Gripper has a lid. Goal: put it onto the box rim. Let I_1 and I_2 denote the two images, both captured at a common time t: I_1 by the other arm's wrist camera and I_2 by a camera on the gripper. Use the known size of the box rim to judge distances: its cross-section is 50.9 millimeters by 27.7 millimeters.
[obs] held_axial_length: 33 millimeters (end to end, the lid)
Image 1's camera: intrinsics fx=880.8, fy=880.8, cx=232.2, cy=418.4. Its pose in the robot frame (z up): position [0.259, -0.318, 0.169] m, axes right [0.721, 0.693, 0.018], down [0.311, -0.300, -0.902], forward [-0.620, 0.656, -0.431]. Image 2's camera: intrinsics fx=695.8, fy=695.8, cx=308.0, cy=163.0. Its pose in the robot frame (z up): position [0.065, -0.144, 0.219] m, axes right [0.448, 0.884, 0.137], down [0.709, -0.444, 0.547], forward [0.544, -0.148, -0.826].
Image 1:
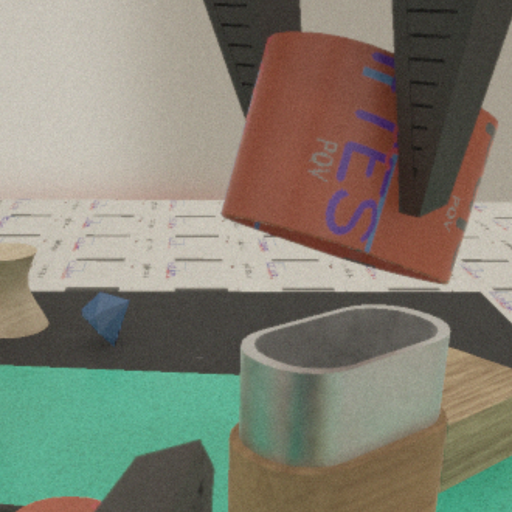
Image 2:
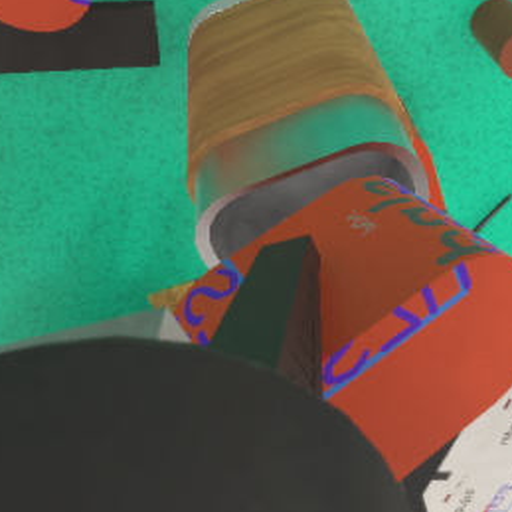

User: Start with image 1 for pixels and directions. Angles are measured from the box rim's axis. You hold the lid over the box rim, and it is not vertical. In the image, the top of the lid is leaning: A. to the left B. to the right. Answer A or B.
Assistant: B
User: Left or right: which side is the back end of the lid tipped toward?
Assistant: Right
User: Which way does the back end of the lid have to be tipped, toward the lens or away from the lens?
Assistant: Toward the lens
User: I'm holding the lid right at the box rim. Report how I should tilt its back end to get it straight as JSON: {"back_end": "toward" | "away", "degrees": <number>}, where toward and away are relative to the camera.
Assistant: {"back_end": "toward", "degrees": 18}
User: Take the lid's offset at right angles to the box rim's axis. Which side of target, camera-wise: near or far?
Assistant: Near.
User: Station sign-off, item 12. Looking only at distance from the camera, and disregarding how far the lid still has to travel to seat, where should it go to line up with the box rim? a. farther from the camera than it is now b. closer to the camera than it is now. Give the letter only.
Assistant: a
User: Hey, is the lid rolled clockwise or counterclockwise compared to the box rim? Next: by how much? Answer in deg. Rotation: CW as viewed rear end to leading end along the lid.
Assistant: 0°
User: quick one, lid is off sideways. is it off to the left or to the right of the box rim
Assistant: to the left
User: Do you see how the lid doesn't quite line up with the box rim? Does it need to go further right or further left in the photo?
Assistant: It needs to go further right.
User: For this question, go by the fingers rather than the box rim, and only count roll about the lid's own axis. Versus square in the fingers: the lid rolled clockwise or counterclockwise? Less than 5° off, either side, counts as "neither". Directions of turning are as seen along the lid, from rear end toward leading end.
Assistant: neither
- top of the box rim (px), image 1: [348, 335]
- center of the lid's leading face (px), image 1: [338, 251]
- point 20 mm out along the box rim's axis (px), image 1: [355, 244]
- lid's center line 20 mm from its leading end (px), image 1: [367, 154]
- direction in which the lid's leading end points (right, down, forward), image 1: [-0.27, 0.95, 0.15]
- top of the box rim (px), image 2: [313, 218]
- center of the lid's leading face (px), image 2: [303, 287]
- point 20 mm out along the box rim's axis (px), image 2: [328, 283]
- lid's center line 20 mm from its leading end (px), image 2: [357, 346]
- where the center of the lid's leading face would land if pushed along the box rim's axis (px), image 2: [292, 225]
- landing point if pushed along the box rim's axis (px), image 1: [332, 339]
